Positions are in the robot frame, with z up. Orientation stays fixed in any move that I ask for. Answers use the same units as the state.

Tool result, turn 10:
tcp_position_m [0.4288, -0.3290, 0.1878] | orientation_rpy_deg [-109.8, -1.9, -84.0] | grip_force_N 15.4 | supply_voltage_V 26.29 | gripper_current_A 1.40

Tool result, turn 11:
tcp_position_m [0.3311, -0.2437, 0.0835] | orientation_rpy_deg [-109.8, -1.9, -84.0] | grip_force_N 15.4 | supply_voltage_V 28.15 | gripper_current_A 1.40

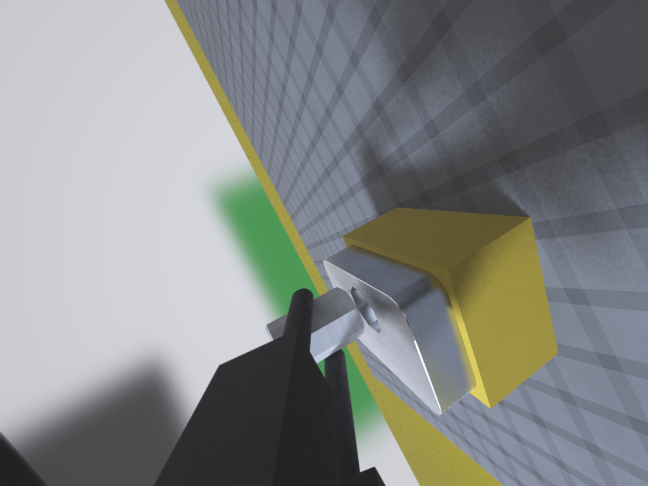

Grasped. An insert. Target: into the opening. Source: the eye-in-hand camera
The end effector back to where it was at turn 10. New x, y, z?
[0.4288, -0.3290, 0.1878]
